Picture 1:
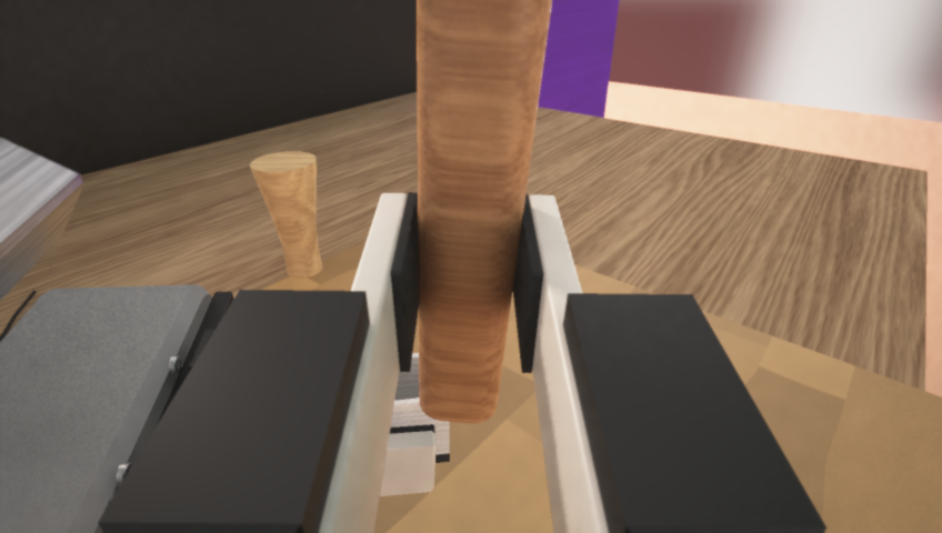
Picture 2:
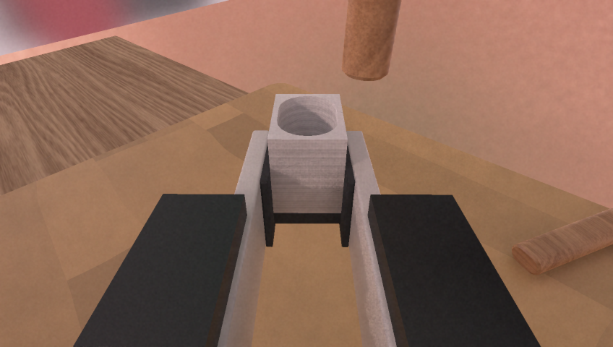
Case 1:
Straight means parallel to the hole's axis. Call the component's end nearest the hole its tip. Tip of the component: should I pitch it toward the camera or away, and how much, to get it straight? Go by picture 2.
Away, 2°
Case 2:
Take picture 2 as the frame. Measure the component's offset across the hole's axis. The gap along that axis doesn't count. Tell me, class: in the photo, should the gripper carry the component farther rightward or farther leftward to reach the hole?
It should carry it farther leftward.
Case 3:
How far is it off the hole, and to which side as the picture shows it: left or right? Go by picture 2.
13.9 mm to the right
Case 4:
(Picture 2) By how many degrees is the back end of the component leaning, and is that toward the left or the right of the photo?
2°, toward the right.
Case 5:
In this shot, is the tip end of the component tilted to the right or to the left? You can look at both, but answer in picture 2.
It's tilted to the left.
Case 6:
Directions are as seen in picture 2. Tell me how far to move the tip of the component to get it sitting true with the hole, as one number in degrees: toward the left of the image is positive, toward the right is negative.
-2°
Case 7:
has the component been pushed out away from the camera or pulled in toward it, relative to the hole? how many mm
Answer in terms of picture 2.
pushed out away from the camera, 14.8 mm
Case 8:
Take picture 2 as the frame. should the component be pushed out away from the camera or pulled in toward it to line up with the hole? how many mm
pulled in toward the camera, 14.8 mm
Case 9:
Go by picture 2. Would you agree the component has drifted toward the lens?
No
